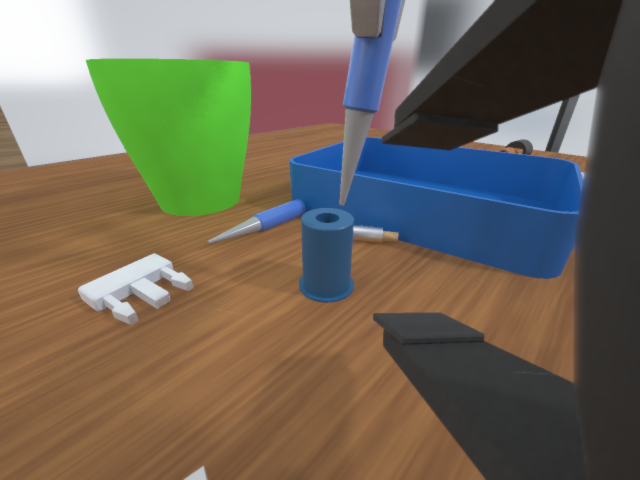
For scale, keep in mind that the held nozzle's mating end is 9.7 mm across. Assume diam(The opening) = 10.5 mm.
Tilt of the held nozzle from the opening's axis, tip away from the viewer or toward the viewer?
Toward
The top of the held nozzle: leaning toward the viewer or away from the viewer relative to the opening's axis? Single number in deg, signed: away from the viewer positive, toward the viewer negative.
3.8
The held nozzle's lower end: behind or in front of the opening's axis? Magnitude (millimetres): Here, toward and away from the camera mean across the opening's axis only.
In front, 10.0 mm
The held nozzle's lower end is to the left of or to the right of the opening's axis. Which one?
Right
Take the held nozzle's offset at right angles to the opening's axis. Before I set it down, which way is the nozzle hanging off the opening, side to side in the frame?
Right
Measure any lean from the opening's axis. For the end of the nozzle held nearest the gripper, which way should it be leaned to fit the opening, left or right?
left
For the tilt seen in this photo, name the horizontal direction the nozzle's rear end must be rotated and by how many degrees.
Left, 8.3°
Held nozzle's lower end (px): (341, 204)
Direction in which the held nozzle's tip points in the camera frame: [-0.15, 0.89, 0.42]
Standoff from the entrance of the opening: 10.3 mm
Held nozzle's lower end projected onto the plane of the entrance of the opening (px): (340, 228)
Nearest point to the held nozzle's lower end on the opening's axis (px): (327, 195)
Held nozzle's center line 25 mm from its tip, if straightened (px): (344, 137)
